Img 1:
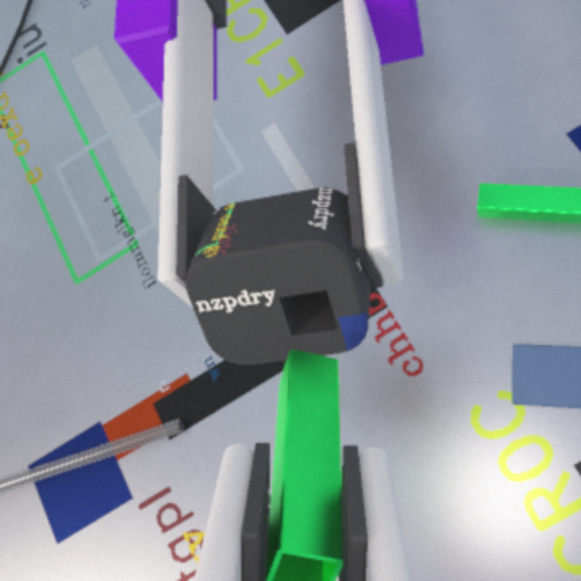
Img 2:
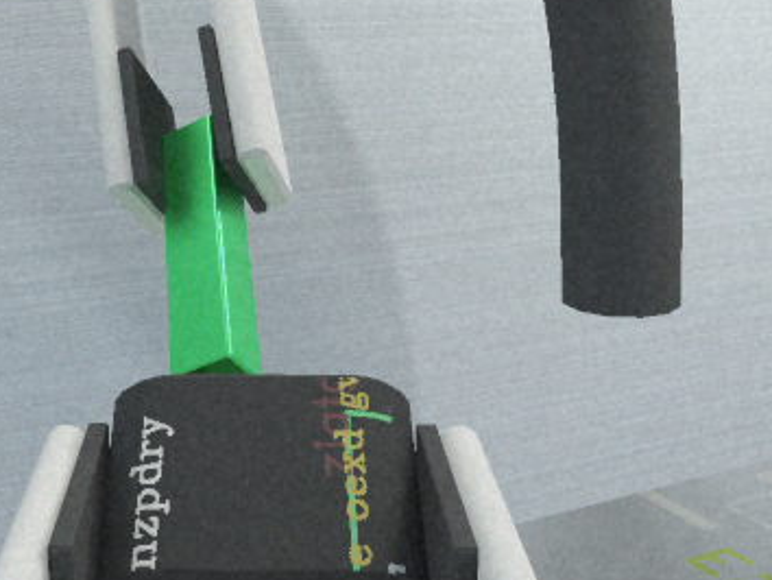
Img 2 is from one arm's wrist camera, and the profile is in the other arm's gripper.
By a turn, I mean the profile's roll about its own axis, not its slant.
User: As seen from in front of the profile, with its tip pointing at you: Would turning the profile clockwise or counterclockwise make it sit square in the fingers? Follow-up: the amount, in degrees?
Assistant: 13 degrees clockwise

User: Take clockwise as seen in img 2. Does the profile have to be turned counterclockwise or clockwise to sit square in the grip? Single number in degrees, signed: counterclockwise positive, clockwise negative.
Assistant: -13
